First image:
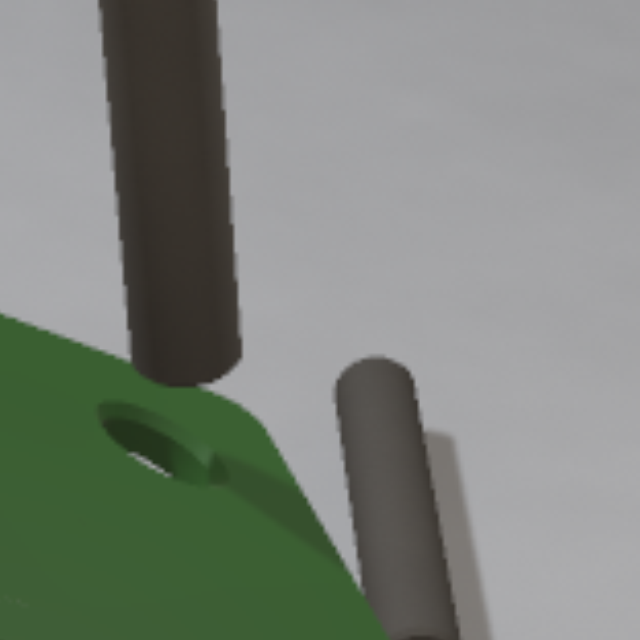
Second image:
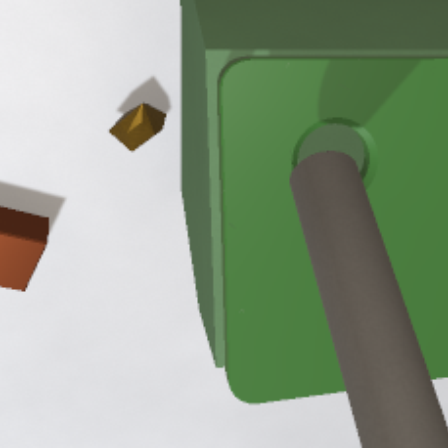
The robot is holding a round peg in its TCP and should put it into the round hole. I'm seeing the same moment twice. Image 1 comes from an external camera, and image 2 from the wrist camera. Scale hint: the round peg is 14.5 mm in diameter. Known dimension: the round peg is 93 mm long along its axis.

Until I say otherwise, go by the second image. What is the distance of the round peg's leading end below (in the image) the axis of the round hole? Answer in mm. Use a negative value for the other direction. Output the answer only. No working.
0
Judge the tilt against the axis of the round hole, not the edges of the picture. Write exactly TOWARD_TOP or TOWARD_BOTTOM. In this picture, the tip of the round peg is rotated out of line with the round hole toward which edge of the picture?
TOWARD_TOP
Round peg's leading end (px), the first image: (186, 361)
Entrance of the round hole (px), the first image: (162, 444)
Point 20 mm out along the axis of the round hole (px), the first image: (237, 318)
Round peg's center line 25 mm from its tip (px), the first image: (173, 198)
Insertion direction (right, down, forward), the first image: [-0.45, 0.82, 0.36]
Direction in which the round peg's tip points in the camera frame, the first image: [0.12, 0.84, 0.53]
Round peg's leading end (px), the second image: (322, 172)
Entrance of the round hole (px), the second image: (335, 161)
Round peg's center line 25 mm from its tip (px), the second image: (351, 264)
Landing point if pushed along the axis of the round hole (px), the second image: (312, 163)
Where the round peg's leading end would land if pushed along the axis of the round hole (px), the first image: (150, 423)
